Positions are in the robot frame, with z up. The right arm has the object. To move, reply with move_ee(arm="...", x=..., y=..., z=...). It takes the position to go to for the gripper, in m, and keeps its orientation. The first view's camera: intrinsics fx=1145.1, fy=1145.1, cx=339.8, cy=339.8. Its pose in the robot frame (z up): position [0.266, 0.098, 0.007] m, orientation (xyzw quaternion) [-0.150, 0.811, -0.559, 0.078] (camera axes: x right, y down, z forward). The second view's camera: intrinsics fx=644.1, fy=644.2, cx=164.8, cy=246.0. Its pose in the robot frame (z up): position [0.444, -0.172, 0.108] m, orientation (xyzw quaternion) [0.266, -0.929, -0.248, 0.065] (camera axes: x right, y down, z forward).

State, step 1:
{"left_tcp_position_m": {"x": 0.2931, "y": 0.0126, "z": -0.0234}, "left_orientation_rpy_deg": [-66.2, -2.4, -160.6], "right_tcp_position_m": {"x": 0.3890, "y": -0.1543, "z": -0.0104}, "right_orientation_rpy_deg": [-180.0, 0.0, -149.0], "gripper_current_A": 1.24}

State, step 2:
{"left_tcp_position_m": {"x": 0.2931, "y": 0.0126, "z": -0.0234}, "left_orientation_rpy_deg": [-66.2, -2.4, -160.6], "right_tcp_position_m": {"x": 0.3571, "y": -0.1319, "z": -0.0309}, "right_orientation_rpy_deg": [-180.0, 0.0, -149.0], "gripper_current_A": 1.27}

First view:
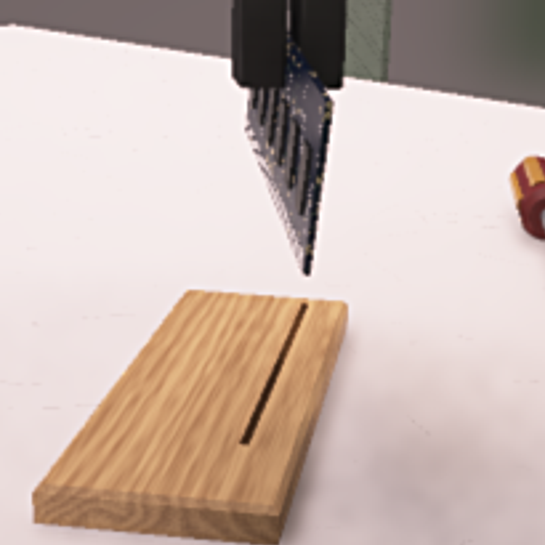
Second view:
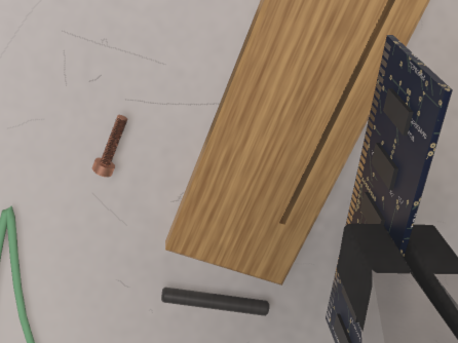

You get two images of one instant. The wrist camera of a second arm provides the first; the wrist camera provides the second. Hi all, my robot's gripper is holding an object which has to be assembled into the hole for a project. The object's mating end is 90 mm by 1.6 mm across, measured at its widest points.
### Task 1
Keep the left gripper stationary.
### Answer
move_ee(arm="left", x=0.2931, y=0.0126, z=-0.0234)
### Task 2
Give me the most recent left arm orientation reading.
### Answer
[-66.2, -2.4, -160.6]
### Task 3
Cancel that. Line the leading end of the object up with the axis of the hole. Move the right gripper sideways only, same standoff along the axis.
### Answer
move_ee(arm="right", x=0.3590, y=-0.1430, z=-0.0309)
